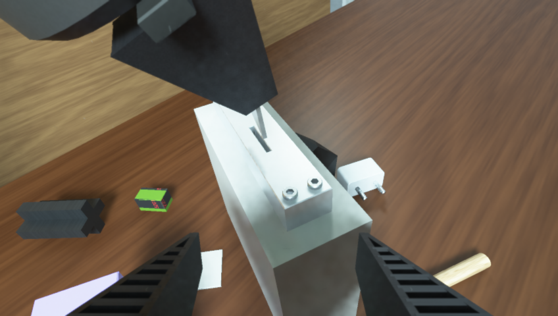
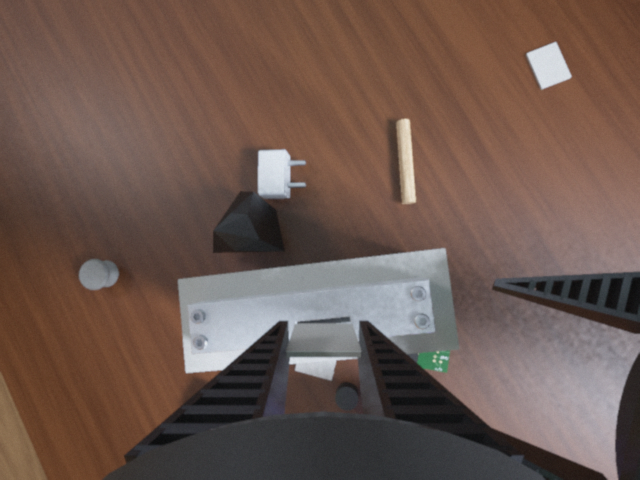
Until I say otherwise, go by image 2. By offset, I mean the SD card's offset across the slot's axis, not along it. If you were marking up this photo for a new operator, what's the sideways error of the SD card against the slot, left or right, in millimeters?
Right, 1 mm
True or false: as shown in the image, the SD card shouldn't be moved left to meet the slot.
False
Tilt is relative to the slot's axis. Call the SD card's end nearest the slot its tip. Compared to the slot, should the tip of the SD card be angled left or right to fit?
Right.
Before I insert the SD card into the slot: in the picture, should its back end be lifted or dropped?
Lifted
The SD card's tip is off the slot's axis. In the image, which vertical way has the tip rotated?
Up
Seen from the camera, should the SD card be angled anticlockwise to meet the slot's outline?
Yes
